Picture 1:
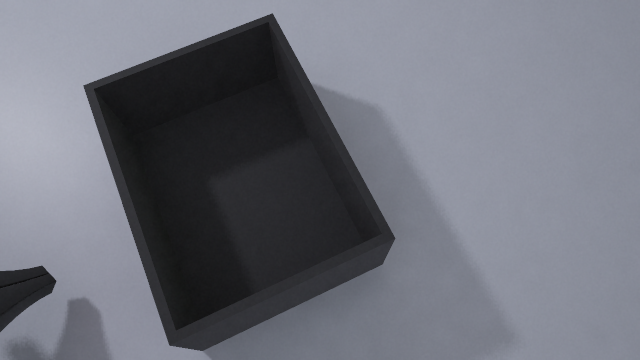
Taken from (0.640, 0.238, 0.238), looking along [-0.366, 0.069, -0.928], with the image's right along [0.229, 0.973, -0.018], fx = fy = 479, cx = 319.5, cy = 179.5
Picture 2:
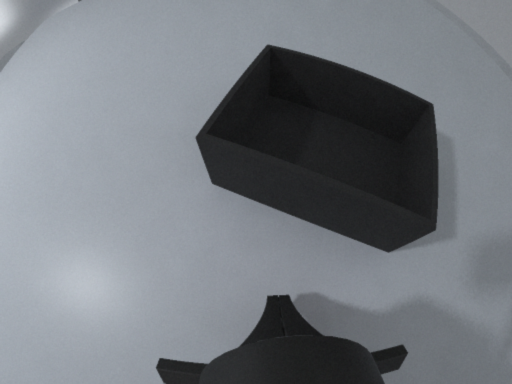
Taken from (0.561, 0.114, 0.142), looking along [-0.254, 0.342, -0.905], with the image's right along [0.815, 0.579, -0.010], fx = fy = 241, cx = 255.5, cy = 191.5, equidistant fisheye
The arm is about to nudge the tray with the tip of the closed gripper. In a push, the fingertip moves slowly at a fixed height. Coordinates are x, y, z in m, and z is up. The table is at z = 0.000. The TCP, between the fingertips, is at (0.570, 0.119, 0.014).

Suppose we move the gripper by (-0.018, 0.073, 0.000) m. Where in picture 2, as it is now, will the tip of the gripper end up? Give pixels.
(318, 178)

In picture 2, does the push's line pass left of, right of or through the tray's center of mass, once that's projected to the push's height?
Through it

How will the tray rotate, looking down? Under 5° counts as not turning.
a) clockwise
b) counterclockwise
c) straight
c

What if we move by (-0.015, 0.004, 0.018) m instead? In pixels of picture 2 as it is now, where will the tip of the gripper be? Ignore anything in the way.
(258, 274)
